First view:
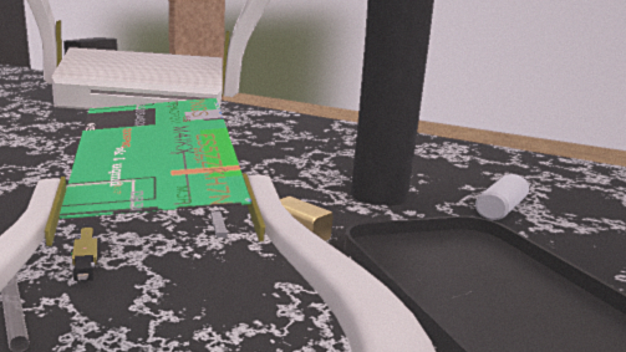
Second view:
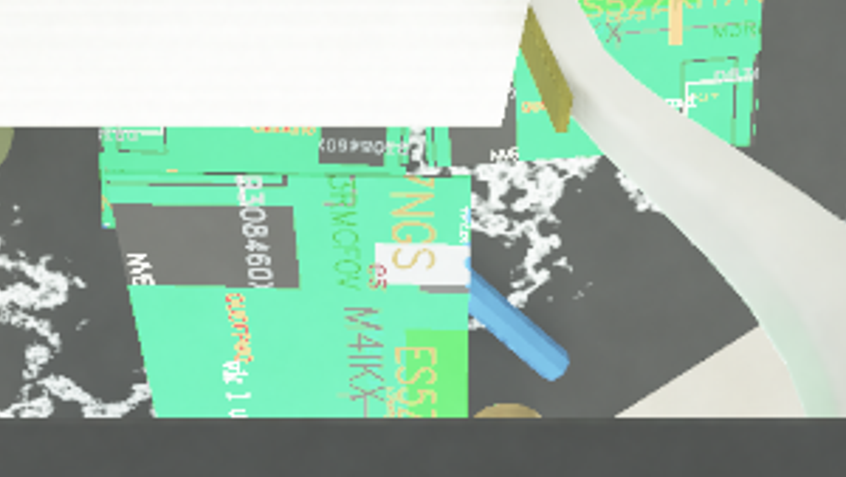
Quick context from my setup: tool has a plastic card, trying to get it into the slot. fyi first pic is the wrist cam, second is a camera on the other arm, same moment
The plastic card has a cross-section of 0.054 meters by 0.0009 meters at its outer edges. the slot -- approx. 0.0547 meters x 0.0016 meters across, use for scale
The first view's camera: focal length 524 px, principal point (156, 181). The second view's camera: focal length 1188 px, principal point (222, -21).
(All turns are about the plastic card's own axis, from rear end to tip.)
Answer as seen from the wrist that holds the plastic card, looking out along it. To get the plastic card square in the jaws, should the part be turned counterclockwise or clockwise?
Clockwise
